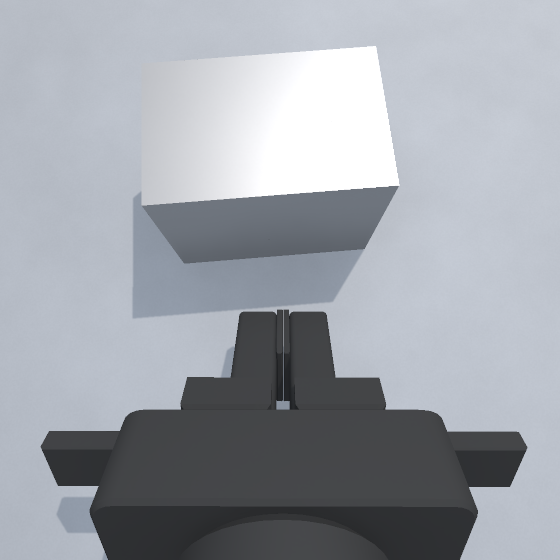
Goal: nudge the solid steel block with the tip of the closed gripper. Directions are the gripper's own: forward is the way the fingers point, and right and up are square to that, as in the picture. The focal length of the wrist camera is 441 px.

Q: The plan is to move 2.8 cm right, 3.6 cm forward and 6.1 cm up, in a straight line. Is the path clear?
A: No.

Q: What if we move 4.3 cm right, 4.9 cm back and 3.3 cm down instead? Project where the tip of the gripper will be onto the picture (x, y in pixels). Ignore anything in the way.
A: (412, 507)

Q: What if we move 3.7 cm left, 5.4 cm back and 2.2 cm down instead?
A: (162, 499)

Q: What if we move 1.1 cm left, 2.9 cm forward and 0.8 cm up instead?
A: (257, 275)

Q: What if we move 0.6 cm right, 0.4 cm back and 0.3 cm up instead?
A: (300, 333)

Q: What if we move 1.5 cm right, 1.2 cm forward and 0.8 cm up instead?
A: (320, 298)
